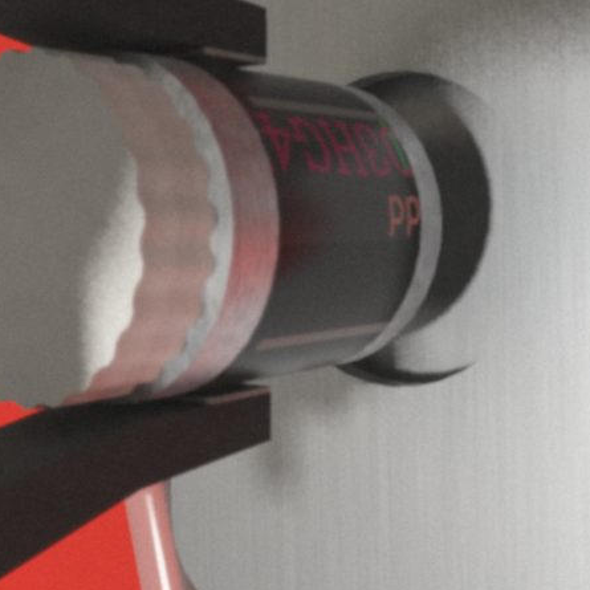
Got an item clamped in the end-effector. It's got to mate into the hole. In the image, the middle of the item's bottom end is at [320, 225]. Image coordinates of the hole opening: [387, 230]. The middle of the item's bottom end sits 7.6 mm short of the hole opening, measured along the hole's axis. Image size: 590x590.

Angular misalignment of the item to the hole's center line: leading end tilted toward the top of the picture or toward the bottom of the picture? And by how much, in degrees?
0°

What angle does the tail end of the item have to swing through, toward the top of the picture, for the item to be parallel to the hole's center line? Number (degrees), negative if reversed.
0

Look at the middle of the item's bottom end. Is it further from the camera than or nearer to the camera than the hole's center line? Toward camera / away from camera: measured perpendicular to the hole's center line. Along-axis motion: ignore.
further

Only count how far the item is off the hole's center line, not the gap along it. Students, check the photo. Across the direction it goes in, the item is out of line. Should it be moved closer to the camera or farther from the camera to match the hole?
Closer

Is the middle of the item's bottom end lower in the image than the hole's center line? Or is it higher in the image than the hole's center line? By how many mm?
1.1 mm higher

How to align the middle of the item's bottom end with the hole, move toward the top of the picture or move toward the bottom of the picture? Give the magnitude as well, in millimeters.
1.1 mm down

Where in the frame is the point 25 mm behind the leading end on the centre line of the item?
[227, 226]

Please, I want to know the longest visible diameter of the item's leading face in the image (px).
256

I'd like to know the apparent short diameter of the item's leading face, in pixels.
211

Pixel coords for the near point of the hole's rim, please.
[540, 227]

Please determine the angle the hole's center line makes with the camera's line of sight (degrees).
32

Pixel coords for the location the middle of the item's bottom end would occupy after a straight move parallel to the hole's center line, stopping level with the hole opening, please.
[345, 225]
